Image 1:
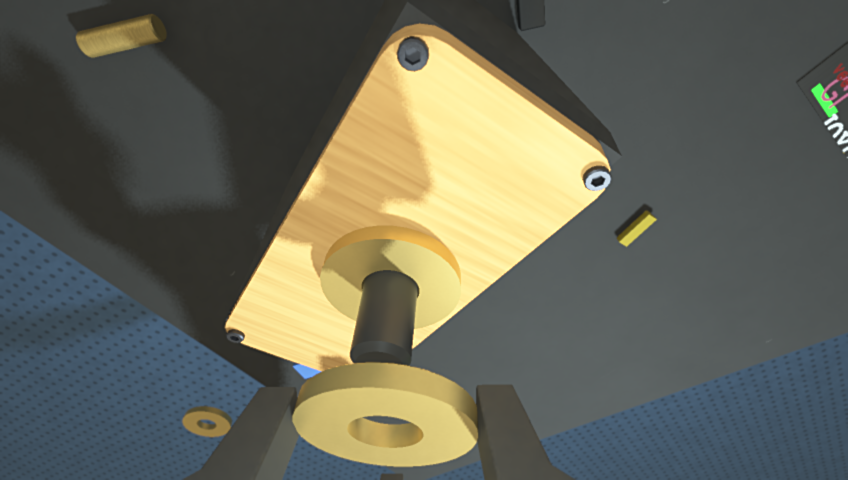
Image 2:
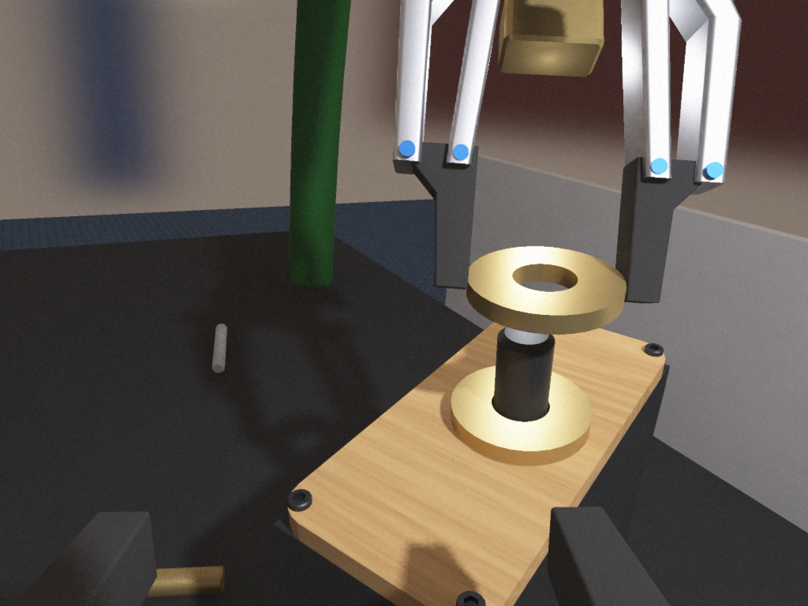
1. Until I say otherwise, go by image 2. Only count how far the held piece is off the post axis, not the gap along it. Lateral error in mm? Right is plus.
3.8 mm
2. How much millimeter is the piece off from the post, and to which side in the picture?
3.8 mm to the right
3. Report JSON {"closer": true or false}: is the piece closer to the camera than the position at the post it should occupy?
{"closer": false}
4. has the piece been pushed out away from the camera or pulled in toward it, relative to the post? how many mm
pushed out away from the camera, 1.2 mm
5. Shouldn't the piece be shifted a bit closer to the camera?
Yes
